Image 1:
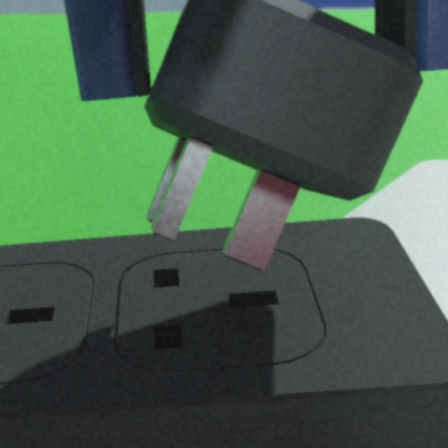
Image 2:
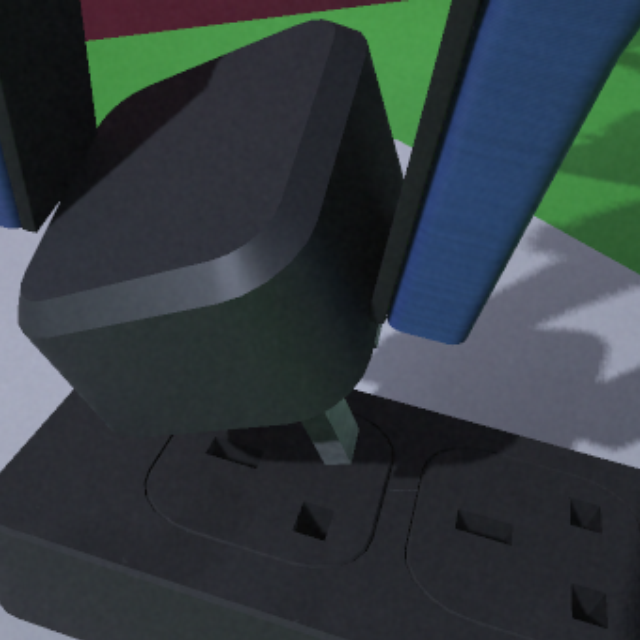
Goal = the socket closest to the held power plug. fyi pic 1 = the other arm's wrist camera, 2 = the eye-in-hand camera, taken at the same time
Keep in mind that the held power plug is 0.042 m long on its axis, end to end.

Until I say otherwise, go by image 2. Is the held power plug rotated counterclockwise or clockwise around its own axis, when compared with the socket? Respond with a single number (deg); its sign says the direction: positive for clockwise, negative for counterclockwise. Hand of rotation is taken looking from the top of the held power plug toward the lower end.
0
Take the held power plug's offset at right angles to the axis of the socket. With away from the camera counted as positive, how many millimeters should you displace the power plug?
-2 mm
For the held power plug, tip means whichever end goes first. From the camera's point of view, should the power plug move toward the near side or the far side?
Toward the near side.
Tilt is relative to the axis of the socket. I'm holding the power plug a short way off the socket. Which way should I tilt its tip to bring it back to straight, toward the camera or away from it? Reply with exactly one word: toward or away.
toward
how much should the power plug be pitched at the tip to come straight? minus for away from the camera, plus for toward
+18°
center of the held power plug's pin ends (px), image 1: [205, 248]
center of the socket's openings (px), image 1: [215, 301]
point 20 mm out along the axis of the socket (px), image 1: [209, 208]
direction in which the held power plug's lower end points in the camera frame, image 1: [-0.38, 0.92, 0.14]
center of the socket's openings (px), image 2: [275, 464]
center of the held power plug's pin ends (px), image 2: [300, 397]
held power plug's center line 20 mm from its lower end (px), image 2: [250, 304]
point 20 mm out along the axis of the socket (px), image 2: [297, 363]
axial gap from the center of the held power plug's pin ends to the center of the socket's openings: 13 mm
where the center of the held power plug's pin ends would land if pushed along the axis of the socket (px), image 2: [286, 459]
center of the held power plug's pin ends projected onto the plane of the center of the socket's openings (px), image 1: [208, 307]
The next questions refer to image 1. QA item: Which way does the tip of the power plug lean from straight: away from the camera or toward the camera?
The tip leans 23° toward the camera.
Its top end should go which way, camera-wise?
Toward the camera.
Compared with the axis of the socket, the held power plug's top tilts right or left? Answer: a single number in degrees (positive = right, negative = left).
+26
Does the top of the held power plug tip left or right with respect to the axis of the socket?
right
